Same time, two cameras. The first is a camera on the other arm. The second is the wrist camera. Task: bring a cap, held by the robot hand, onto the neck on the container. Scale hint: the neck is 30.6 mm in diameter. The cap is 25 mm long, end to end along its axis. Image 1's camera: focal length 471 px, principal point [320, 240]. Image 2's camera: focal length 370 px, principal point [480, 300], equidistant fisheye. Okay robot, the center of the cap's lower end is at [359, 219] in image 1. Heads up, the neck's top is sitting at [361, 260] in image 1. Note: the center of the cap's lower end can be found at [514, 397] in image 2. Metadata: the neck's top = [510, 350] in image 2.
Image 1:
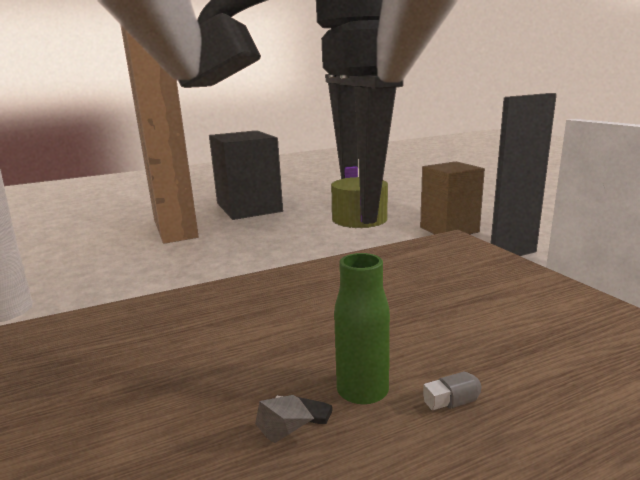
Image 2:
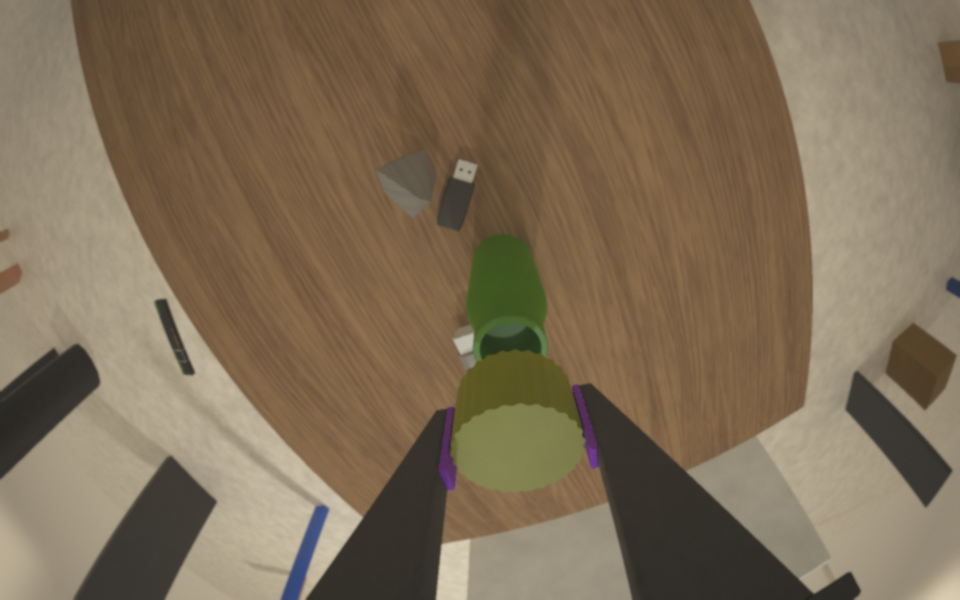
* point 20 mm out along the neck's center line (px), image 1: [360, 234]
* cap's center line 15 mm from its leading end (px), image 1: [359, 197]
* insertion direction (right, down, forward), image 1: [0.04, 0.94, 0.35]
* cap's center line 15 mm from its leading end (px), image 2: [516, 429]
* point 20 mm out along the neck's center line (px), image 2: [513, 379]
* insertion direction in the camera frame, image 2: [0.03, -0.41, 0.91]
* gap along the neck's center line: 31 mm
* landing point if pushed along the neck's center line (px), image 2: [510, 348]
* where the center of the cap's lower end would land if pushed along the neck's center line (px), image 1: [360, 260]

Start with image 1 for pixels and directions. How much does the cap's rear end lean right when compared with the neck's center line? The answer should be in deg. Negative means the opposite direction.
1

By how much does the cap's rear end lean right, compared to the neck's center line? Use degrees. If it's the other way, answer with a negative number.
1

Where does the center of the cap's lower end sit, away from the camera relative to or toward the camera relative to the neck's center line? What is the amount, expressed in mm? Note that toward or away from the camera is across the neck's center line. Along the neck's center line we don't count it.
0 mm
